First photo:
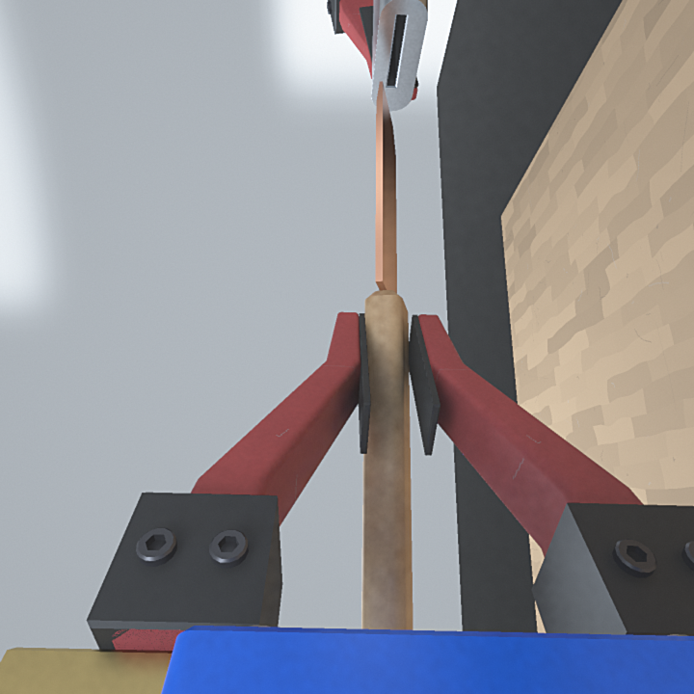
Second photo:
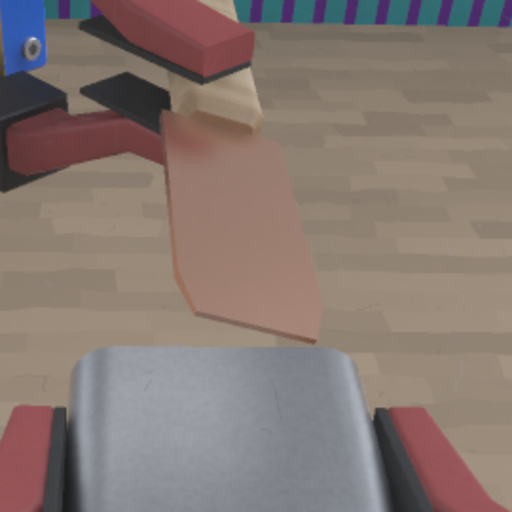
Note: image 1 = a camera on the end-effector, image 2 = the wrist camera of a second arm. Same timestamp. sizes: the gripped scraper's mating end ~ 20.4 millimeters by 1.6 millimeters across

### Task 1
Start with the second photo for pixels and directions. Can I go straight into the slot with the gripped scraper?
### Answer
Not yet. Roll the gripped scraper 16.0 deg clockwise, as seen from its rear end. Shift the gripped scraper 8 mm left. Then guide it straight in.
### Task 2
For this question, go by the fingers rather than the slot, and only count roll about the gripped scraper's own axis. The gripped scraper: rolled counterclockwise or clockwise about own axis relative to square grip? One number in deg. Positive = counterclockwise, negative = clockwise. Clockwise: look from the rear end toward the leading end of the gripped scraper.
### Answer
16.0
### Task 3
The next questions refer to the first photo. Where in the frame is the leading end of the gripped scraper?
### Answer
(386, 105)
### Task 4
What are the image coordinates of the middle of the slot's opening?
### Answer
(396, 54)
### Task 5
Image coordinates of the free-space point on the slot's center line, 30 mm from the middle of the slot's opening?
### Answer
(395, 156)
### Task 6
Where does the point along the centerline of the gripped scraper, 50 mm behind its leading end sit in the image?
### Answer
(387, 280)
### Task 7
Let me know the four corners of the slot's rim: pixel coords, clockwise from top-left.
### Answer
(396, 15), (406, 16), (395, 87), (386, 86)
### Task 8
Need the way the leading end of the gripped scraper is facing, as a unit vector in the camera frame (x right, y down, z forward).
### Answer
[0.02, -0.96, 0.29]
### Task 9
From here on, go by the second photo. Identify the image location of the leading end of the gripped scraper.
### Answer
(256, 328)
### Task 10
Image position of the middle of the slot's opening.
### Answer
(196, 380)
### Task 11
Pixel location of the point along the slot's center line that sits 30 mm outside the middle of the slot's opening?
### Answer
(185, 244)
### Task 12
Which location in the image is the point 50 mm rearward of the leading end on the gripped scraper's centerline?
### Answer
(222, 143)
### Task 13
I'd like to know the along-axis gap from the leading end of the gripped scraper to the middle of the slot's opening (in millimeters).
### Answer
9 mm
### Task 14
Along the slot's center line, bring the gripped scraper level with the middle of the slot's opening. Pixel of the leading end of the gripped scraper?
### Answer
(263, 371)
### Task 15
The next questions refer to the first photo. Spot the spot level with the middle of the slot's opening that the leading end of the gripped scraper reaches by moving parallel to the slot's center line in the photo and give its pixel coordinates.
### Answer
(387, 78)
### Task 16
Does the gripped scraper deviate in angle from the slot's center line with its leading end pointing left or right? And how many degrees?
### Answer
left, 0.7 deg
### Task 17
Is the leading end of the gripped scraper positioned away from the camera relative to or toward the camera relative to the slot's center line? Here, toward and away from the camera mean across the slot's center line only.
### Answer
away
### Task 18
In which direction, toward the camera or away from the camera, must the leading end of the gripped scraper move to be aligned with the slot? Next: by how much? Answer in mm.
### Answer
toward, 8 mm
